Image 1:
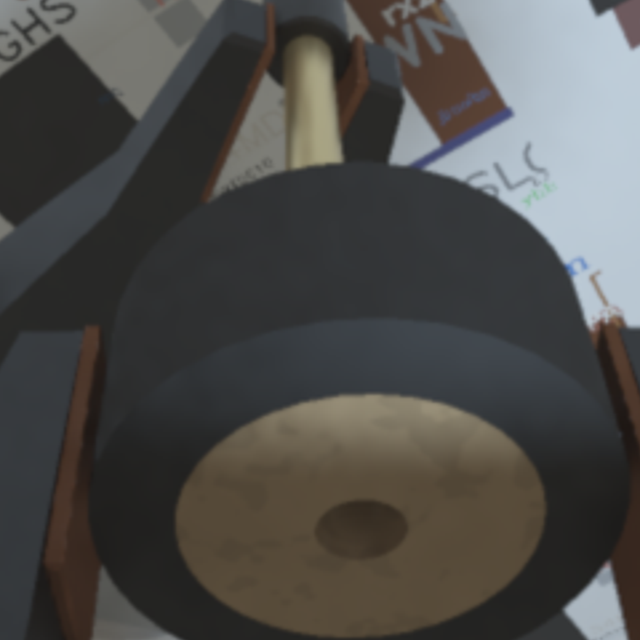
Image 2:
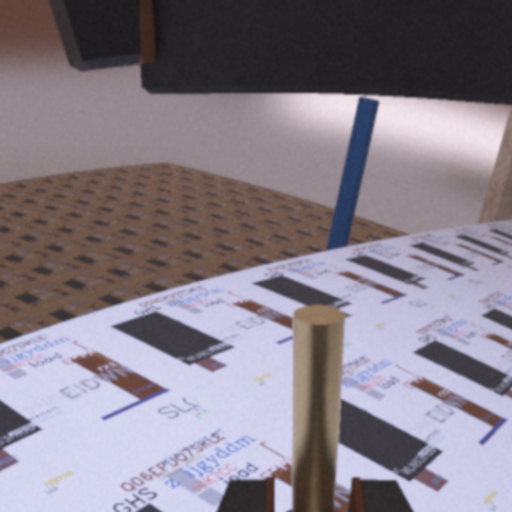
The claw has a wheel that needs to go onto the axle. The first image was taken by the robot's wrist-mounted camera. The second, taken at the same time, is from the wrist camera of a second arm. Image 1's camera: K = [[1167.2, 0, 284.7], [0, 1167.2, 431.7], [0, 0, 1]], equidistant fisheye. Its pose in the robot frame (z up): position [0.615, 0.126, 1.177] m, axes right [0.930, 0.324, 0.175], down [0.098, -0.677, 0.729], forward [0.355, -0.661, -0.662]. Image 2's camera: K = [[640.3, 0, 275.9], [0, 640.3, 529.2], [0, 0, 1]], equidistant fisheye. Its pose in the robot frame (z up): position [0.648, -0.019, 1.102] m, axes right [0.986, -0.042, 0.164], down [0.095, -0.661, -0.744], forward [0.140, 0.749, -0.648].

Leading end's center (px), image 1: [349, 358]
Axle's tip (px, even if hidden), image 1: [316, 198]
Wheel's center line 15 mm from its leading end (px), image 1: [357, 477]
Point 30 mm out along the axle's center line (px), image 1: [327, 374]
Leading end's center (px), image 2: [334, 85]
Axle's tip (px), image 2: [319, 314]
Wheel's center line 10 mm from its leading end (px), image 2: [334, 6]
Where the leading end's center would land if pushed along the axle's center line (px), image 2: [328, 308]
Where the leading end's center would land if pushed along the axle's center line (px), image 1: [335, 187]
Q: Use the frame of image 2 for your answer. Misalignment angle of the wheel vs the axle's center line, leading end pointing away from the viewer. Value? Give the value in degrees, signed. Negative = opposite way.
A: 0.5
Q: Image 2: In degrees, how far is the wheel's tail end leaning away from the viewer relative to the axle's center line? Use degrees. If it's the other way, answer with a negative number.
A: -0.5
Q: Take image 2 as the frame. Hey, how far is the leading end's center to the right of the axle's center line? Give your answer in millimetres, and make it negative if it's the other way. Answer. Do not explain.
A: 1.2
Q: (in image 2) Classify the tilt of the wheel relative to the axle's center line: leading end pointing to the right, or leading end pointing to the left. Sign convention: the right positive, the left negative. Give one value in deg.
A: 0.2
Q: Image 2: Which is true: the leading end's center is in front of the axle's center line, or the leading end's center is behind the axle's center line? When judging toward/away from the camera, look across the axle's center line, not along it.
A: Behind
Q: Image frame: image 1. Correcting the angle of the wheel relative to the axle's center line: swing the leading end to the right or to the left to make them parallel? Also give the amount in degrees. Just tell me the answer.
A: 0.4 degrees left
